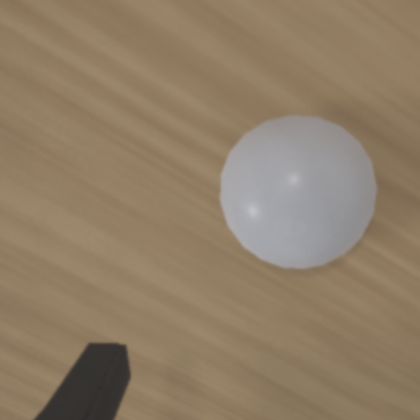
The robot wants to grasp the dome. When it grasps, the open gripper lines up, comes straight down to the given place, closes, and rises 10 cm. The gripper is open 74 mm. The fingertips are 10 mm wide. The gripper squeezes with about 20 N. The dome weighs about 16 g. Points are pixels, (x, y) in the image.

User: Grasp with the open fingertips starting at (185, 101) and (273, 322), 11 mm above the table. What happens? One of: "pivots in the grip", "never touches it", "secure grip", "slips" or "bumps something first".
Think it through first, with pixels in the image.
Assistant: Way in: clear.
The fingers overlap it by 7 mm from their tips.
They meet a corner or a slope.
That's too steep for friction to hold.
Answer: slips
